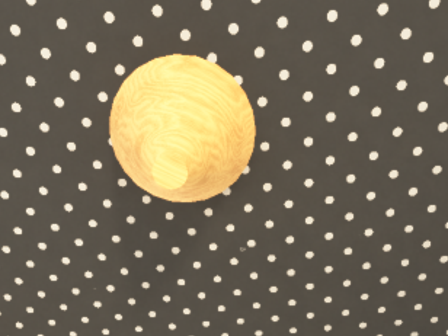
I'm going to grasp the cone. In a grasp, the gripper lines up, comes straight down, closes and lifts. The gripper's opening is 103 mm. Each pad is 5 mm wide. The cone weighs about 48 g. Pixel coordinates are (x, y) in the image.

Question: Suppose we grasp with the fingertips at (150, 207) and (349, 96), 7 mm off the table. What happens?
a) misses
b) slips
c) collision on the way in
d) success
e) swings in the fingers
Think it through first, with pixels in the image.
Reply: Way in: clear.
The fingers overlap it by 24 mm from their tips.
They meet a corner or a slope.
That's too steep for friction to hold.
Answer: b
